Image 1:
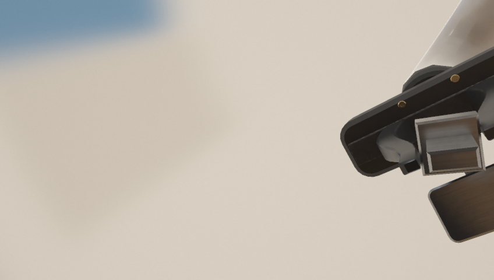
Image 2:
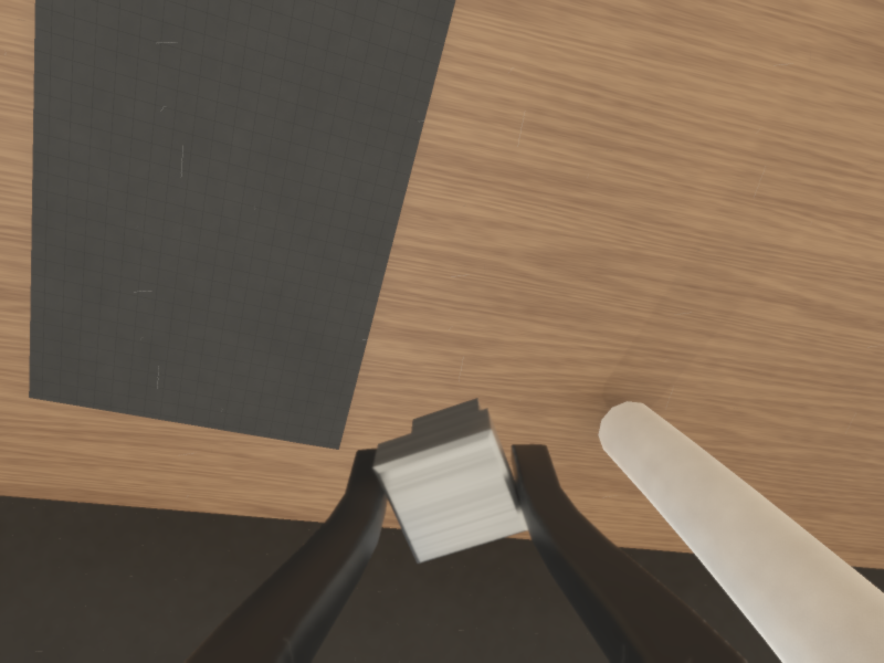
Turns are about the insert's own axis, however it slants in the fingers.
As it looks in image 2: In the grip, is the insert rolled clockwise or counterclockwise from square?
counterclockwise
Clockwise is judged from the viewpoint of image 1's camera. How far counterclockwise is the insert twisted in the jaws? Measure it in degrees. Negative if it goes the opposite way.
-18
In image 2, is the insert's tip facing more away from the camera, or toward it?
away
